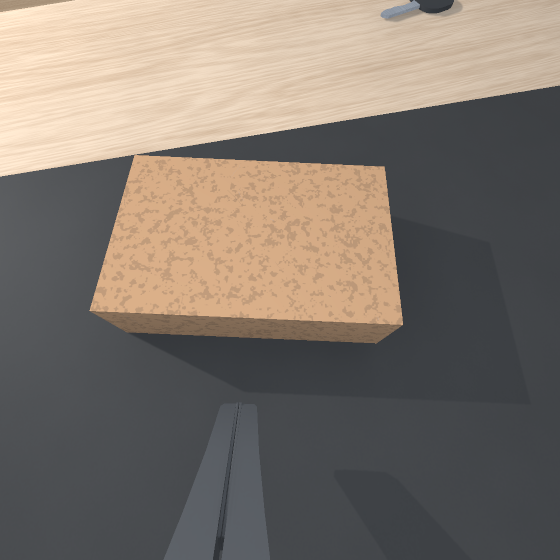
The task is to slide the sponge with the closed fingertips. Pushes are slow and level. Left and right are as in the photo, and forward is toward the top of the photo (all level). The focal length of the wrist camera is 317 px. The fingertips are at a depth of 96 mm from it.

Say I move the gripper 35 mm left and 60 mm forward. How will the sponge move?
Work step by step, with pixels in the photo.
The push goes from (239, 409) to (155, 237).
In the photo, it goes mostly up.
The center of mass is at (255, 249). Projected to the push's height, it's at (254, 238).
The push's line passes left of the center of mass.
Pushing up, left of the center of mass, turns it clockwise.
Answer: It slides, and turns clockwise by about 30° (seen from above).

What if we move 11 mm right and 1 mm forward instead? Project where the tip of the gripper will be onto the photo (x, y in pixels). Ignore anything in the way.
(274, 406)
